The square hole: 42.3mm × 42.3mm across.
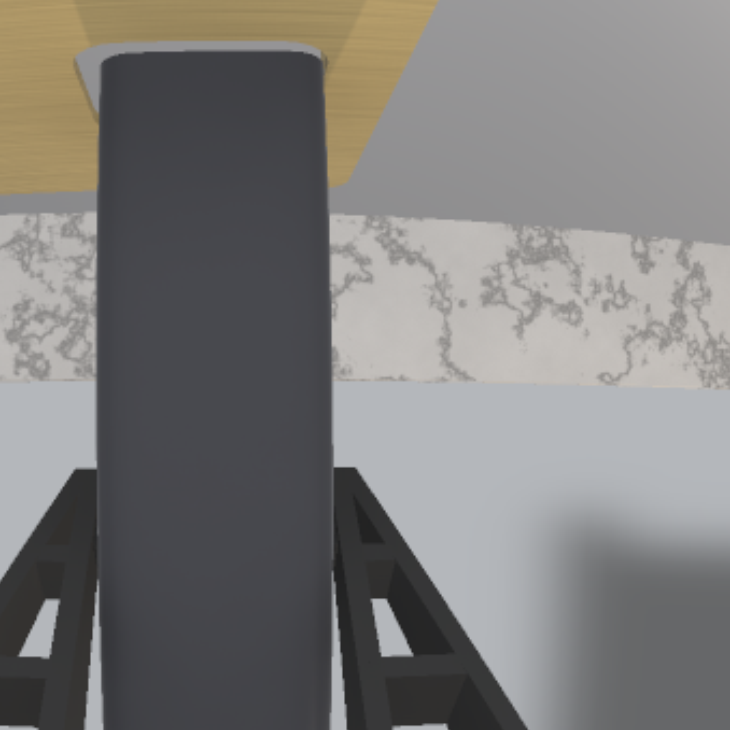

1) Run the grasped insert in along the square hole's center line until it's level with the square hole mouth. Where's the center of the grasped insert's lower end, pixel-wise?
[212, 93]
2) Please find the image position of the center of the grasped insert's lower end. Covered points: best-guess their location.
[212, 94]
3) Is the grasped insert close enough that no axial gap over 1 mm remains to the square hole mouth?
Yes
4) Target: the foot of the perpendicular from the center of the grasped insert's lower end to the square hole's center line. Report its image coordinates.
[201, 92]
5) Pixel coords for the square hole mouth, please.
[201, 91]
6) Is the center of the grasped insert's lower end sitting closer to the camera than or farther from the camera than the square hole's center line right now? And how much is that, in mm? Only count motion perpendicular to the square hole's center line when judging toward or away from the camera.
Farther, 1 mm
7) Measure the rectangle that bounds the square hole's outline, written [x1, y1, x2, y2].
[64, 42, 334, 134]
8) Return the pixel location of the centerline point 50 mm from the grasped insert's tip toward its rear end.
[214, 368]
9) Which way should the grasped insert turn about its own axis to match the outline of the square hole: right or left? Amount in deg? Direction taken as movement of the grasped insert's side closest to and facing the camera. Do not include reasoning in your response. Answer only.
0°
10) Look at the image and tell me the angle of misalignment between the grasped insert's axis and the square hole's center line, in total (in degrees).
0°
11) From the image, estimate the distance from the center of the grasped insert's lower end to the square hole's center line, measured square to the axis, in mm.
2 mm
